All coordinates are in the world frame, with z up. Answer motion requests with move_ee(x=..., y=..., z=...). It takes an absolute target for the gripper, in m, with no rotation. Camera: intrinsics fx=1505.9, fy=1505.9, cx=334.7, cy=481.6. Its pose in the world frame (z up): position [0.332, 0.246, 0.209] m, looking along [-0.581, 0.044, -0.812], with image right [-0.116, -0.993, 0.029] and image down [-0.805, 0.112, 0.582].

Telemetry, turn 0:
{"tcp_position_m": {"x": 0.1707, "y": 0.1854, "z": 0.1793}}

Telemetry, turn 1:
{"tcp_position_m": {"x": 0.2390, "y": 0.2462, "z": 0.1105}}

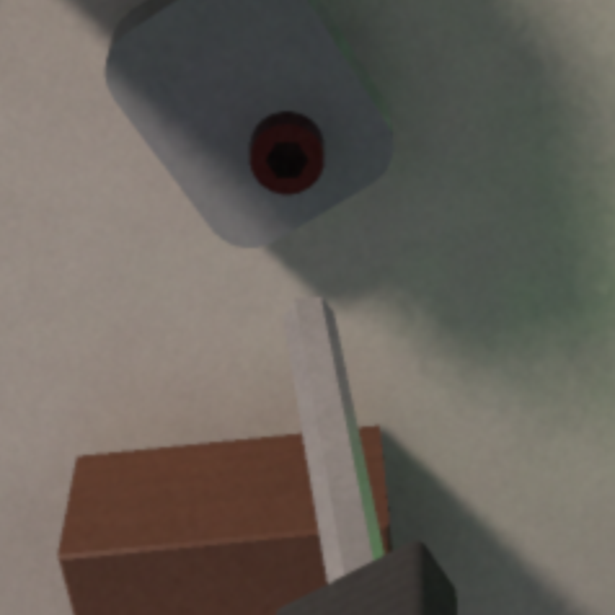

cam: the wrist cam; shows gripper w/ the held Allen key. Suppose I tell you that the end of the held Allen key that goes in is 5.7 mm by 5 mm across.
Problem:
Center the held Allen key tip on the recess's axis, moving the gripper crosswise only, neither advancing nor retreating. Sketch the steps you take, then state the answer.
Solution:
Now at {"x": 0.2390, "y": 0.2462, "z": 0.1105}
Move by {"x": -0.0026, "y": 0.0026, "z": 0.0000}
x: 0.2390 - 0.0026 = 0.2364
y: 0.2462 + 0.0026 = 0.2488
z: 0.1105 + 0.0000 = 0.1105
So: move_ee(x=0.2364, y=0.2488, z=0.1105)
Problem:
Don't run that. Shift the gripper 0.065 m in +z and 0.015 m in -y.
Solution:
move_ee(x=0.2390, y=0.2312, z=0.1755)
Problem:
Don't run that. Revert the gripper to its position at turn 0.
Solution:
move_ee(x=0.1707, y=0.1854, z=0.1793)
